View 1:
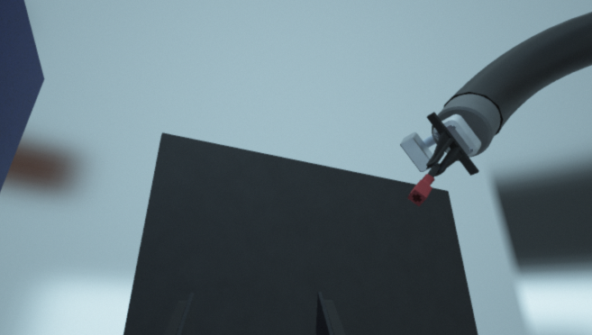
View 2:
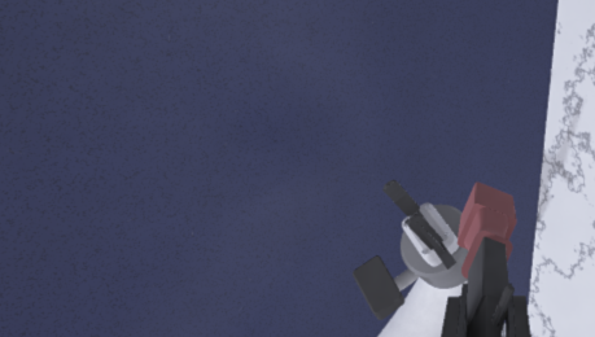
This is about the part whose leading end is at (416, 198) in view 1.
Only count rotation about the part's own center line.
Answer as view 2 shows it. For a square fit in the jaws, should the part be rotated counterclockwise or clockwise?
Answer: Counterclockwise

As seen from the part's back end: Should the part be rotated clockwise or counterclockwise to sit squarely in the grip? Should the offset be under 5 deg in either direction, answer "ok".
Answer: Counterclockwise

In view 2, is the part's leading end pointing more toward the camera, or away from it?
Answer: Away
